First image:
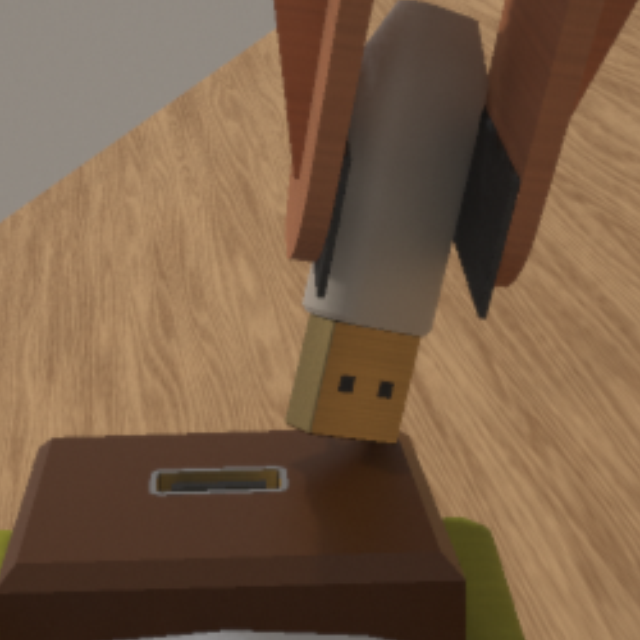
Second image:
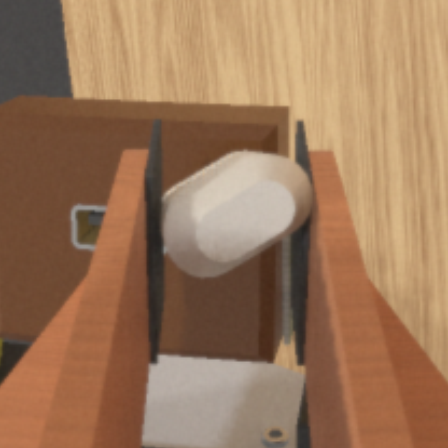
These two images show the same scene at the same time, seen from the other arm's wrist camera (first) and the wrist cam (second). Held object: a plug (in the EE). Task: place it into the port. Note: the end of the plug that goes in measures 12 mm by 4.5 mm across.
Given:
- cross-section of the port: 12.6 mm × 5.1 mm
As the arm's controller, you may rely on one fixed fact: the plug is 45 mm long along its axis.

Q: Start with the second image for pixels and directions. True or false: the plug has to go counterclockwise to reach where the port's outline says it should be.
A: False.
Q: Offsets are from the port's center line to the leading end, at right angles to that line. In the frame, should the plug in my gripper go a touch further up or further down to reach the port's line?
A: down
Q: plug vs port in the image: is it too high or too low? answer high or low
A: high
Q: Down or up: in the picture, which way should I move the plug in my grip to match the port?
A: down
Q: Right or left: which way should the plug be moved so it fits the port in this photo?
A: left
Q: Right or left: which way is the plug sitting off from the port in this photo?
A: right
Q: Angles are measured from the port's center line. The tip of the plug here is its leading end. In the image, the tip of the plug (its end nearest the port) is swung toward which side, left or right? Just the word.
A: left
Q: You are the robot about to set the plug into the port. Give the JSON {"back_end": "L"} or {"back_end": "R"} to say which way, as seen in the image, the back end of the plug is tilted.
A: {"back_end": "R"}
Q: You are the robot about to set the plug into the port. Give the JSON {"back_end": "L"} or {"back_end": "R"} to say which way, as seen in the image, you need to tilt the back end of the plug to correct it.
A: {"back_end": "L"}
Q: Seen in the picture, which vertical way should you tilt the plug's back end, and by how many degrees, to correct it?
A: Down, 11°
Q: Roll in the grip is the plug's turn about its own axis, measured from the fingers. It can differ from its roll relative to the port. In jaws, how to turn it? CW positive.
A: +31°
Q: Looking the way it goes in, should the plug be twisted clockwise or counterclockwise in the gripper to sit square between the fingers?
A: It should be twisted clockwise in the gripper.
